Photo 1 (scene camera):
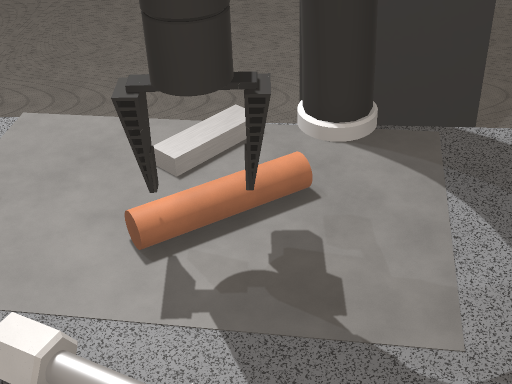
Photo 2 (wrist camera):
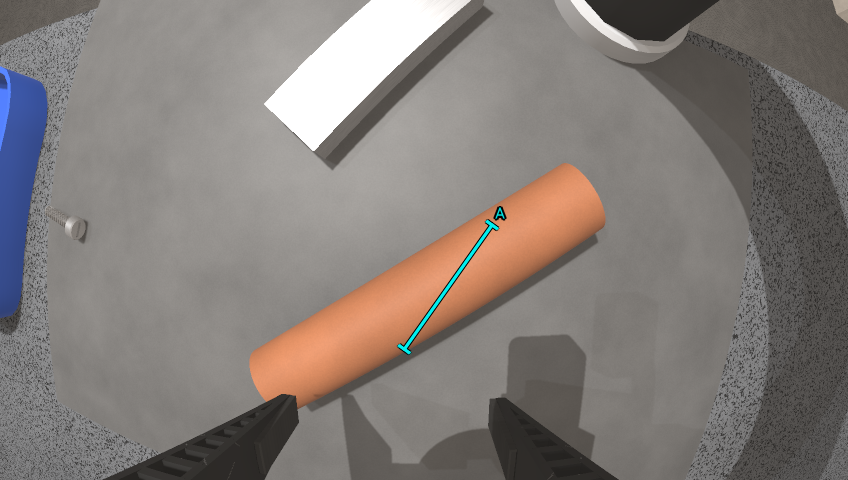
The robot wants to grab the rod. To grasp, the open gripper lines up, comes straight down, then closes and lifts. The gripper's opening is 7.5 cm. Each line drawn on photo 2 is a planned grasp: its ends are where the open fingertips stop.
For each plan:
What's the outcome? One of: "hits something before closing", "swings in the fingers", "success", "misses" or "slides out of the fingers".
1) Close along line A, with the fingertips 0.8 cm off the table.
hits something before closing
